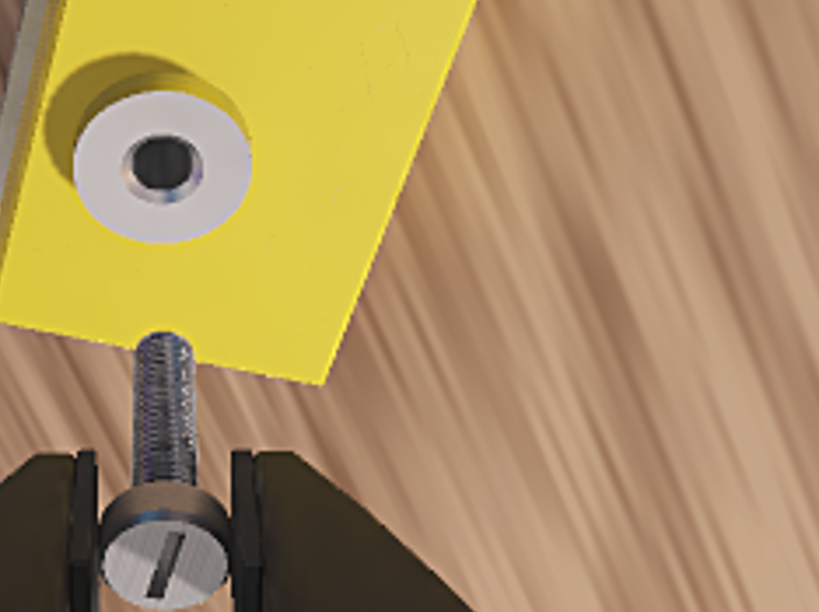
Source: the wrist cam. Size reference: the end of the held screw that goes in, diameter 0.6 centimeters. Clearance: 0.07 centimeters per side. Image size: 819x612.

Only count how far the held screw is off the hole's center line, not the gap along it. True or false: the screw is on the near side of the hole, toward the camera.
True
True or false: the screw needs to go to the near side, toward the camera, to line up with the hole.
False
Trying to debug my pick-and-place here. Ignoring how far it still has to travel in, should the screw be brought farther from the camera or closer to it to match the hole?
Farther
